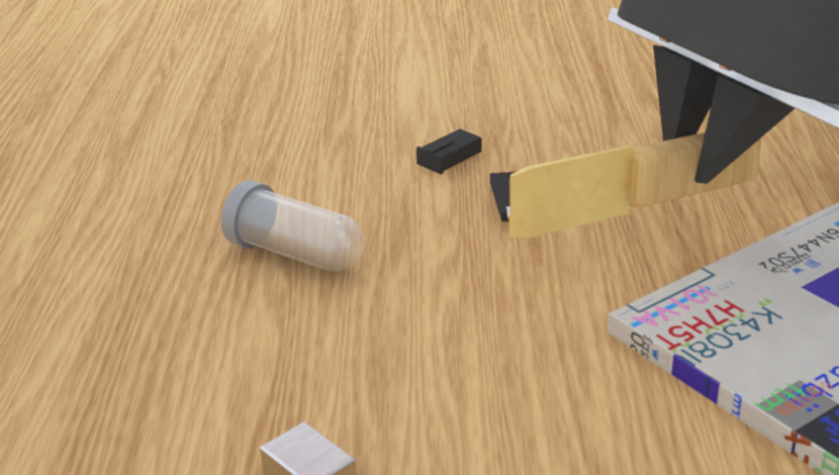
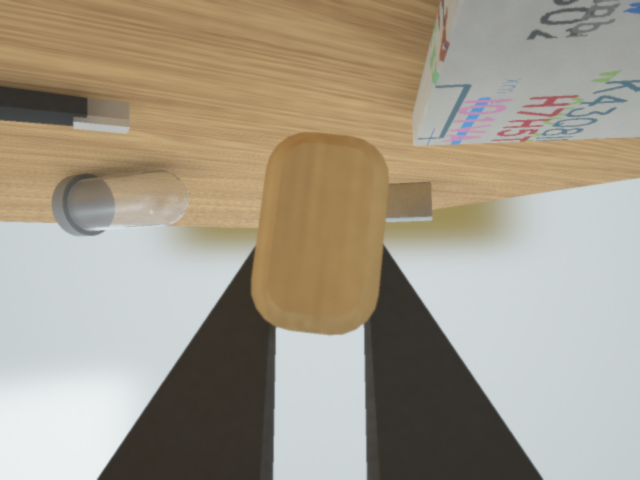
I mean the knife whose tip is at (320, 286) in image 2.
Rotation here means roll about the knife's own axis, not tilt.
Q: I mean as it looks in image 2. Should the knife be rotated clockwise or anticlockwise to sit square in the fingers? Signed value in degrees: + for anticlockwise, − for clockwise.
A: 6.4
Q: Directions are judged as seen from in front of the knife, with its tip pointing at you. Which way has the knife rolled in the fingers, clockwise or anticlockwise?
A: Anticlockwise
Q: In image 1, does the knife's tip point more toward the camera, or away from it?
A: Toward
